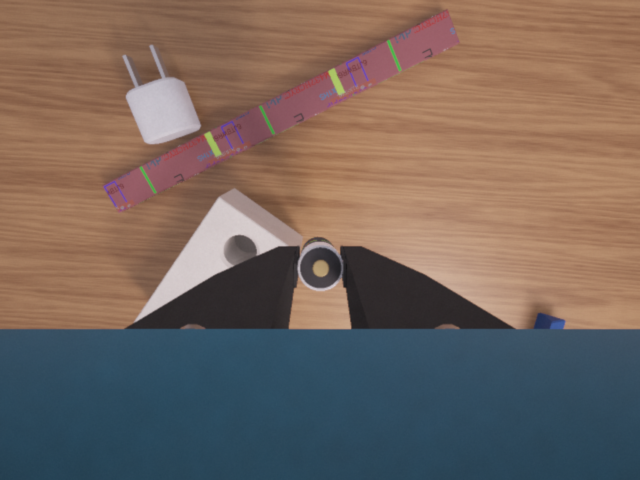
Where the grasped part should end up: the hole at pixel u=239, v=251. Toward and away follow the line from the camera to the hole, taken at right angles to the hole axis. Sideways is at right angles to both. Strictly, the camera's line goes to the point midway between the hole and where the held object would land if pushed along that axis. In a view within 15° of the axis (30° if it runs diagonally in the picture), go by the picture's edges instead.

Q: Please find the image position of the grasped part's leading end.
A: [318, 253]
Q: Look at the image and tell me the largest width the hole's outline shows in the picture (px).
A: 34 px
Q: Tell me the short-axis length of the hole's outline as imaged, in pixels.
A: 32 px
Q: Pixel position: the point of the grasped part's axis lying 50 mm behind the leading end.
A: [320, 268]
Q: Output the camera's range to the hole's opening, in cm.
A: 18.2 cm
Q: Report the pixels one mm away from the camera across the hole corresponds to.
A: 2.2
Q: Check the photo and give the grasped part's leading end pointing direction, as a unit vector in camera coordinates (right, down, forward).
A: [-0.02, -0.06, 1.00]
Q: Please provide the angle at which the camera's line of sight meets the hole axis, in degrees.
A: 19 deg
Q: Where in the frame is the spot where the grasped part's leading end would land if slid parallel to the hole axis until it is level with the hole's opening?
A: [318, 251]
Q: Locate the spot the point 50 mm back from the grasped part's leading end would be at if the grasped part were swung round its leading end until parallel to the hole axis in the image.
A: [317, 295]
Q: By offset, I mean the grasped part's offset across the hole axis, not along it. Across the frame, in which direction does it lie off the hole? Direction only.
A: right
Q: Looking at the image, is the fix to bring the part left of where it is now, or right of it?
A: The fix is to bring it left.
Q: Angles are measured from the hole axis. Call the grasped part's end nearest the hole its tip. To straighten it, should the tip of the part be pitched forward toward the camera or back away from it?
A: The tip should be pitched forward toward the camera.
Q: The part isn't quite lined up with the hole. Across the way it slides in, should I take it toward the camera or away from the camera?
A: away
